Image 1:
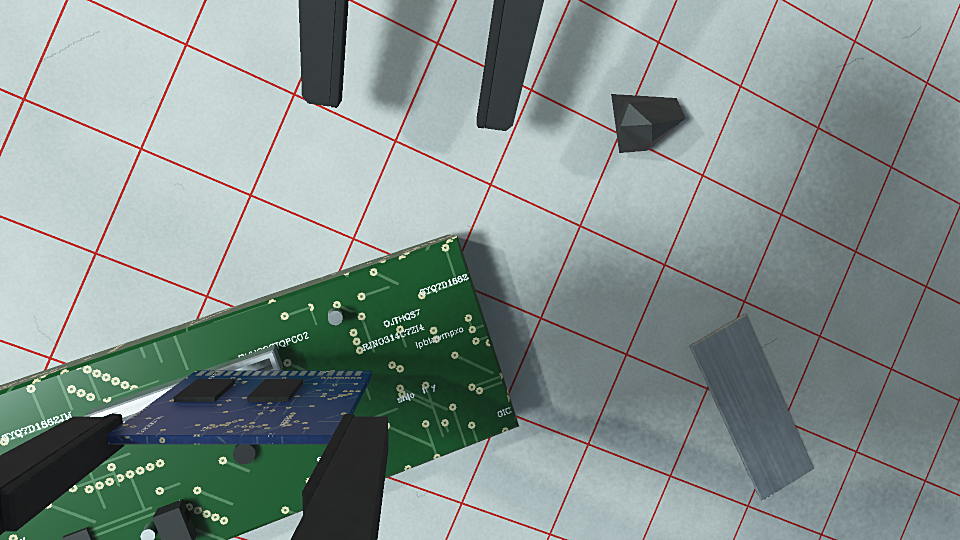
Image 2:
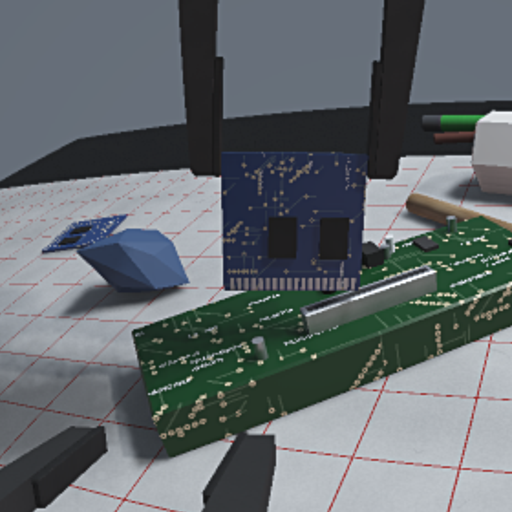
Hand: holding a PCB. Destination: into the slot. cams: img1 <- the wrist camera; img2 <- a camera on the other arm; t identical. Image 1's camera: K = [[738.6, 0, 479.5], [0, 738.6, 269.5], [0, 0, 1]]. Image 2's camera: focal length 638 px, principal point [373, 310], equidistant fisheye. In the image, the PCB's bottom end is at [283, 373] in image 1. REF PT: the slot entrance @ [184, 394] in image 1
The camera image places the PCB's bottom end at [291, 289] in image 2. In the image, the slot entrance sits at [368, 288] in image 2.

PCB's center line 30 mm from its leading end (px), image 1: [239, 420]
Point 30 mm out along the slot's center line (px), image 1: [153, 433]
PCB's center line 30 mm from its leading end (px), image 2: [293, 186]
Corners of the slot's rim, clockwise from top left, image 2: [305, 308], [424, 267], [429, 270], [308, 311]
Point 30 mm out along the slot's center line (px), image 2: [354, 193]
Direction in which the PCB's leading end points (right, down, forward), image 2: [-0.07, 0.90, 0.43]
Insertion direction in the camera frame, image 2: [0.13, 0.85, 0.51]
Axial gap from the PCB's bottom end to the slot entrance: 6.7 mm
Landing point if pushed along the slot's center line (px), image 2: [296, 309]
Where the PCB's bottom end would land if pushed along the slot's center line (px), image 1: [285, 367]

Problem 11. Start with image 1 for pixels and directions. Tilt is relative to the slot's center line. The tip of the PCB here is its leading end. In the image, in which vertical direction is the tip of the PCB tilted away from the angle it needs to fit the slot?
Up

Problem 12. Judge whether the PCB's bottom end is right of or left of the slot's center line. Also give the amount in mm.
Right, 21.9 mm

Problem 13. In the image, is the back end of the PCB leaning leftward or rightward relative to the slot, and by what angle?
Leftward, 12°

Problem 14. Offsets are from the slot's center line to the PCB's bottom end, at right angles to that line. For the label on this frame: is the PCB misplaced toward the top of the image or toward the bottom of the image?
Top

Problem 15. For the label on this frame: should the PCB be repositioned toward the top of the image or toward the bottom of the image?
Bottom

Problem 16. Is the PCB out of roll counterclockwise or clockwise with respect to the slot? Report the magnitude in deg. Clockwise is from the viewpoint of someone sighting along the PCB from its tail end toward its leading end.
Clockwise, 18°

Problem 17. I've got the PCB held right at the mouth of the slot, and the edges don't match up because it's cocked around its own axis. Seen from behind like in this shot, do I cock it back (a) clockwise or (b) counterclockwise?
b

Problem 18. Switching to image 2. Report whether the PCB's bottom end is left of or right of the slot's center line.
Left
